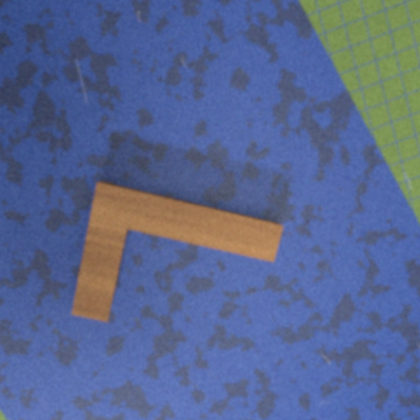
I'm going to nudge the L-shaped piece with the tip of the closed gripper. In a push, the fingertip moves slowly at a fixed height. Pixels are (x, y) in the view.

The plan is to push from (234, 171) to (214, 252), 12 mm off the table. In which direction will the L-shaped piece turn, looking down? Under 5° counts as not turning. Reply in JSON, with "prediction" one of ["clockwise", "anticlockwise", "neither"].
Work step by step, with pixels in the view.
In the view, it goes mostly down.
The center of mass is at (156, 237).
The push's line passes right of the center of mass.
Pushing down, right of the center of mass, turns it clockwise.
Answer: {"prediction": "clockwise"}
